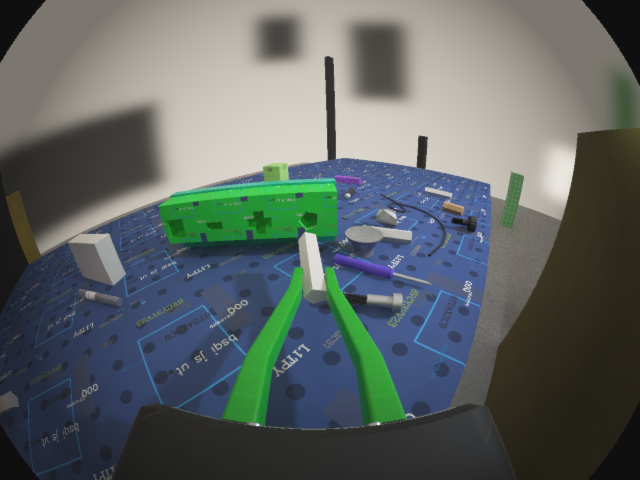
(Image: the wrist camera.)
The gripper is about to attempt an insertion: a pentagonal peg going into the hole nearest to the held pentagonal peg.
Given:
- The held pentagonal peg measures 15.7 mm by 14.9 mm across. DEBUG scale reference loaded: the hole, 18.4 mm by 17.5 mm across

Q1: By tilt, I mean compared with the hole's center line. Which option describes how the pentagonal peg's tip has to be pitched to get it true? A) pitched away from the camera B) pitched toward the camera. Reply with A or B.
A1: A
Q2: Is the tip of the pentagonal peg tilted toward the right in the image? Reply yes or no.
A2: no
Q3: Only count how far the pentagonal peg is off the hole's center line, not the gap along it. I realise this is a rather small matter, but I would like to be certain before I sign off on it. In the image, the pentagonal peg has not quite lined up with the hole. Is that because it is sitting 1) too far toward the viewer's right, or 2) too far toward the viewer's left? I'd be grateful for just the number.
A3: 2
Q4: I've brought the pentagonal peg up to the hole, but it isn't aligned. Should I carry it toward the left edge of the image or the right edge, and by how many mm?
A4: The right edge, 1.5 mm
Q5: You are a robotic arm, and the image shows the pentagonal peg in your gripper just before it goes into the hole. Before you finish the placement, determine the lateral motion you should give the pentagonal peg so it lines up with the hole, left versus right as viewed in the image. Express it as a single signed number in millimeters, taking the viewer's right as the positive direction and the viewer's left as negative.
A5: +1.5 mm
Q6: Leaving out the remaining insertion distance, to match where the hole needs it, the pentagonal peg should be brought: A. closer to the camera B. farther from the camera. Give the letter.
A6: A
